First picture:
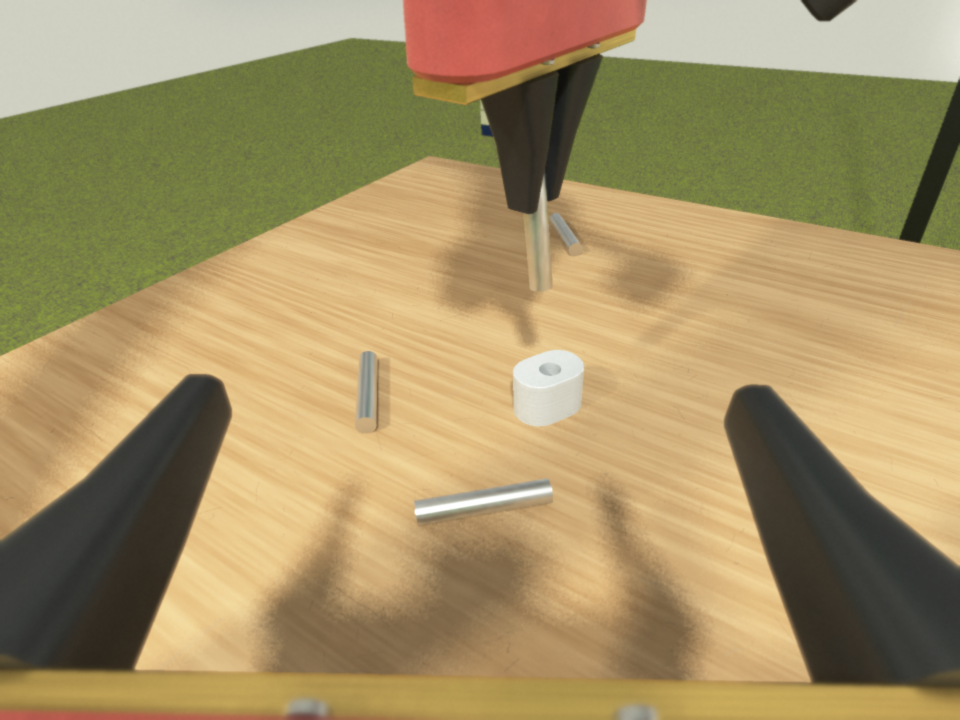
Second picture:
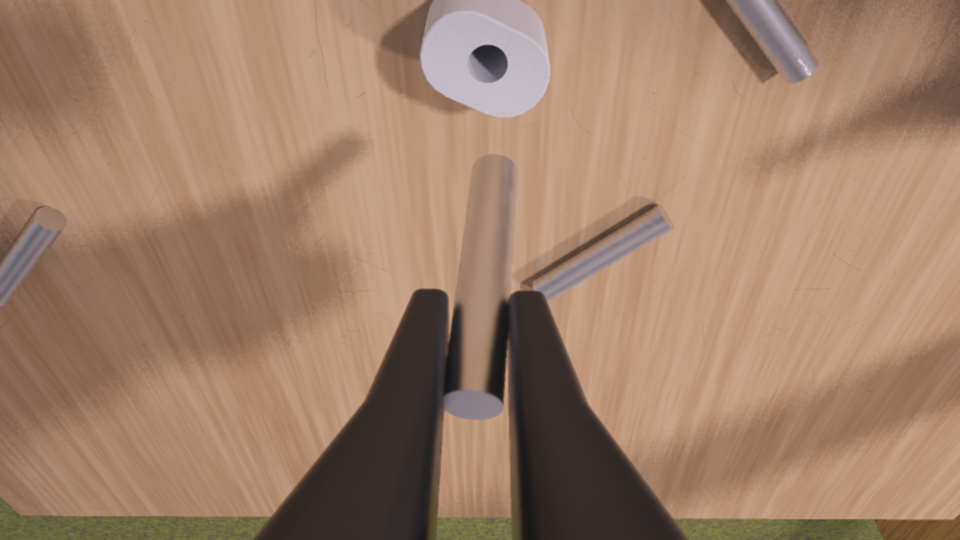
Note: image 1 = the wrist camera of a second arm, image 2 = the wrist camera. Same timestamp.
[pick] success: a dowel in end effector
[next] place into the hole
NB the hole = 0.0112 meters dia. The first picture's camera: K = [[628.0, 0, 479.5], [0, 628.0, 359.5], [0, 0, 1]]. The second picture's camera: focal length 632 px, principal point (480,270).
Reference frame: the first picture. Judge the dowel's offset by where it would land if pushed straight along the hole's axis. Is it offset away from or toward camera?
Away

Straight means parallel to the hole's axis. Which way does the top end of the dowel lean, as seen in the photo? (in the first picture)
Left

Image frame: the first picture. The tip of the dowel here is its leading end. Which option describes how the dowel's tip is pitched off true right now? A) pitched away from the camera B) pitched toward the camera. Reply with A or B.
B

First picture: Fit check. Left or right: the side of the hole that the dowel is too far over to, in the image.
Left

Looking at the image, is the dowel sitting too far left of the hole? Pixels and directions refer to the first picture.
Yes
